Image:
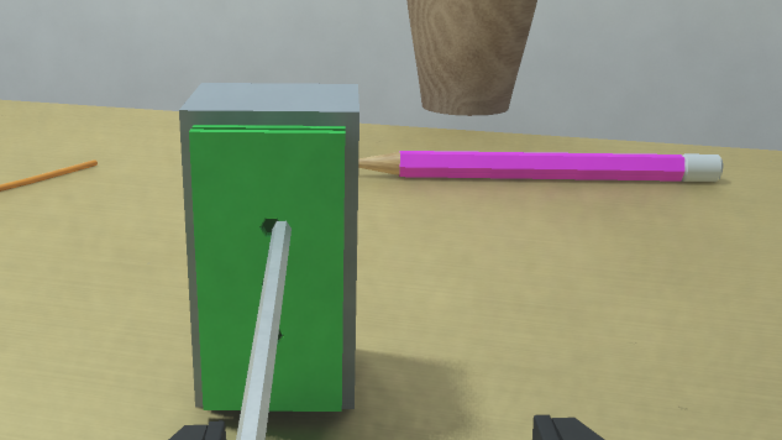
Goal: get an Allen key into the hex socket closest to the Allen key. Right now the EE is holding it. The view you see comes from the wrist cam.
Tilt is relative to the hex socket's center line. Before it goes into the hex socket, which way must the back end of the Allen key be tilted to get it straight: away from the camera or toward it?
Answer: The back end must be tilted 4° toward the camera.
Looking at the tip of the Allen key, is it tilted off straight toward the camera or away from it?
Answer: Toward
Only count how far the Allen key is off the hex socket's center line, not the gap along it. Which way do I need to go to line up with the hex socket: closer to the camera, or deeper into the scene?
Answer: Deeper into the scene.
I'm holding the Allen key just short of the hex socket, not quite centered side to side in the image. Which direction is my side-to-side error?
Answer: Rightward.
